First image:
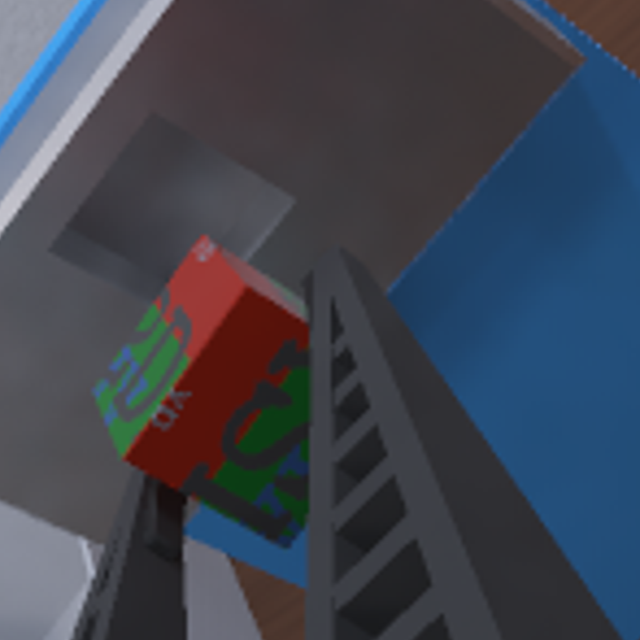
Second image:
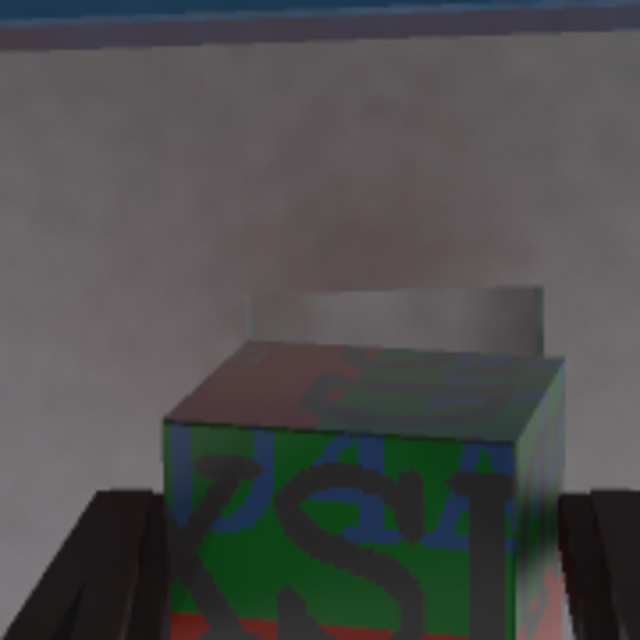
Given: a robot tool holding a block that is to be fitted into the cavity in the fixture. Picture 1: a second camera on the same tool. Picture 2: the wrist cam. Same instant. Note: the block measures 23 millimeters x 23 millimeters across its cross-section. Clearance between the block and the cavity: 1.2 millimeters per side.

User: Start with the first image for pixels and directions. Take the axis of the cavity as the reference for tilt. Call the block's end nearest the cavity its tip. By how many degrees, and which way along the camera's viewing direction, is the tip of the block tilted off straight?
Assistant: 12° away from the camera

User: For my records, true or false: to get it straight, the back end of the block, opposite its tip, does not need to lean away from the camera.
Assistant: False

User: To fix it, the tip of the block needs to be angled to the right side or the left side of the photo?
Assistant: It needs to be angled to the right side.

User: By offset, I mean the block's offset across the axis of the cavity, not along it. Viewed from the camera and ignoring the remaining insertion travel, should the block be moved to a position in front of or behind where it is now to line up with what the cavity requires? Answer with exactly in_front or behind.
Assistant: in_front

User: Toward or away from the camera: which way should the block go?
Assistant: Toward the camera

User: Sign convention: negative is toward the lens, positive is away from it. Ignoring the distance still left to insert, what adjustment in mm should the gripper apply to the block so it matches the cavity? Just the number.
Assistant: -2

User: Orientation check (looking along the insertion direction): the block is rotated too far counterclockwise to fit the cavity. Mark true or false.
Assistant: False

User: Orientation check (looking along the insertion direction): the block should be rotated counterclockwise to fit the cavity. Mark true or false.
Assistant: True

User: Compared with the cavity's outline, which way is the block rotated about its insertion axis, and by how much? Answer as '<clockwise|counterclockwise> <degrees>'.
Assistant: clockwise 2

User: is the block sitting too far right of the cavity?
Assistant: yes

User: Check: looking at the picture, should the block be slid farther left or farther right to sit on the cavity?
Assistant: Farther left

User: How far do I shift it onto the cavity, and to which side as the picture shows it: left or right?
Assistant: 2 mm to the left
